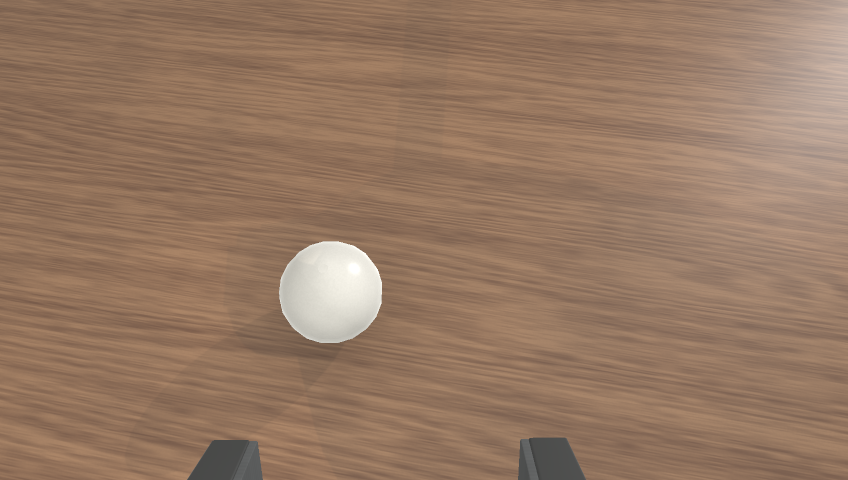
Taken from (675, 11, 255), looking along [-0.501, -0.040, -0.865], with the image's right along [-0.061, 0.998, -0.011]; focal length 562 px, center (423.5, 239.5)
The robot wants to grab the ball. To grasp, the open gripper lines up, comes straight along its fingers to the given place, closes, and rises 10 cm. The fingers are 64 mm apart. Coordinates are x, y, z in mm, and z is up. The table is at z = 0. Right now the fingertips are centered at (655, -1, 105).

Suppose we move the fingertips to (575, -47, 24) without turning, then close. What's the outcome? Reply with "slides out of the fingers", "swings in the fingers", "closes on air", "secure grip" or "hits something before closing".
secure grip

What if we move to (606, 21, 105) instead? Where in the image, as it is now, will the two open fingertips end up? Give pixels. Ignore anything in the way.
(371, 295) and (590, 293)

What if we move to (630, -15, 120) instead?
(210, 350) and (466, 348)
